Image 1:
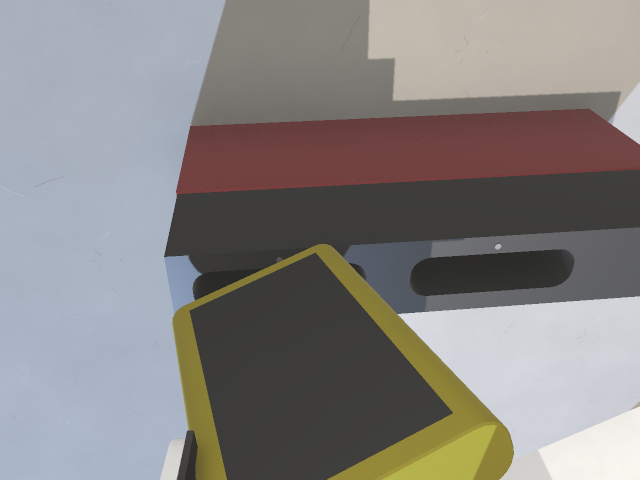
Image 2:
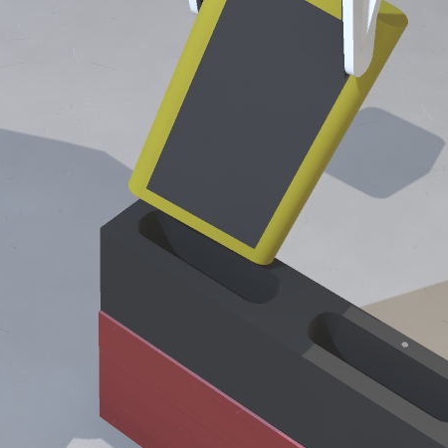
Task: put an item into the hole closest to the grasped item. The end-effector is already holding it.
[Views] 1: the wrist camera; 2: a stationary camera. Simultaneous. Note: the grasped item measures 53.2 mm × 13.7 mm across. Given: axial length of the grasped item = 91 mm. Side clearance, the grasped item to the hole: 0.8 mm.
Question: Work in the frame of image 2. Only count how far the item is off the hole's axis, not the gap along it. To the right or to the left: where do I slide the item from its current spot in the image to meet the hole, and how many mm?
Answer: To the right, 3 mm
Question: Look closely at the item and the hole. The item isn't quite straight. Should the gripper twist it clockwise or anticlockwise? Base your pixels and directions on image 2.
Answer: clockwise
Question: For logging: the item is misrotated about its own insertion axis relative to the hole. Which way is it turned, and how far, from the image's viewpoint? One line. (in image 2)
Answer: counterclockwise 17 degrees
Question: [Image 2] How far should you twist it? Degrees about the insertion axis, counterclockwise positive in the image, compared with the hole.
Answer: -17
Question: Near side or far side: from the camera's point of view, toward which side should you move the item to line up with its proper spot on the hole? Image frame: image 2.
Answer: Near side
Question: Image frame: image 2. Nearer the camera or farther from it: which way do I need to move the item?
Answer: Nearer the camera.
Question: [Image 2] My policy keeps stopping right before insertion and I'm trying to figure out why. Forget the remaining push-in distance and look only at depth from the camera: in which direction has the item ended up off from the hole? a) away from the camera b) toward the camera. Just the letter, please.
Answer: a
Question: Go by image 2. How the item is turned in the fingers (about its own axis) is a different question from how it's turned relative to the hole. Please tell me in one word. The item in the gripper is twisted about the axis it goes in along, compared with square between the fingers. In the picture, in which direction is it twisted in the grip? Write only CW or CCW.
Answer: CCW
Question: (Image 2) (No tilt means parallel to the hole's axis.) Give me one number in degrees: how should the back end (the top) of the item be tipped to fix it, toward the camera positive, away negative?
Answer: +4°
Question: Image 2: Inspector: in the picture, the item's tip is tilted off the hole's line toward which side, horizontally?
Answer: Left
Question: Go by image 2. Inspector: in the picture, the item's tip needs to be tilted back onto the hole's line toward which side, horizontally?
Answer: Right
